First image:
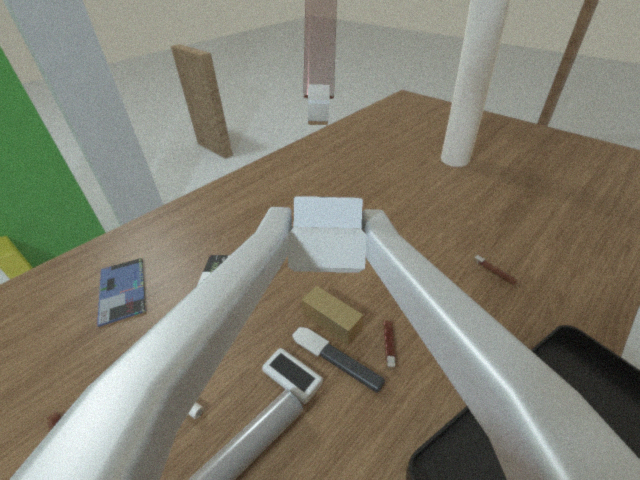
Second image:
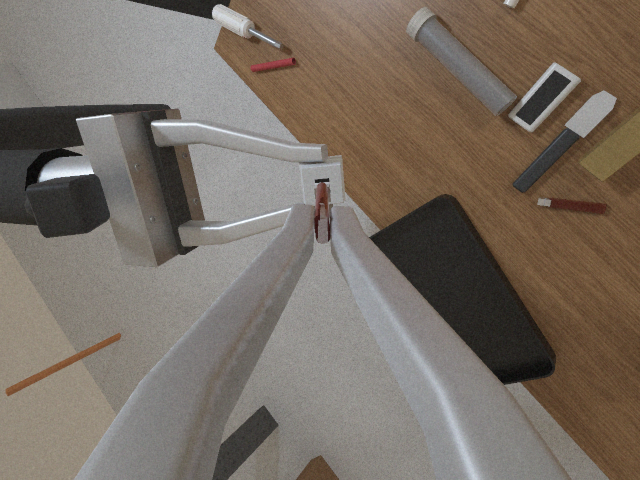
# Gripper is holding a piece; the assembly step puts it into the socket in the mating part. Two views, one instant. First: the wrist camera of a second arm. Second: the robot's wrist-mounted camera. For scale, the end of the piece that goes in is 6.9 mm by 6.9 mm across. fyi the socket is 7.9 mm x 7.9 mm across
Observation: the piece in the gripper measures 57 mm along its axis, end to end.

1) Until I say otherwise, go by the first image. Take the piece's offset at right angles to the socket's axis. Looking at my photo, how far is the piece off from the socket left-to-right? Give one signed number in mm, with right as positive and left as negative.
-3.8 mm
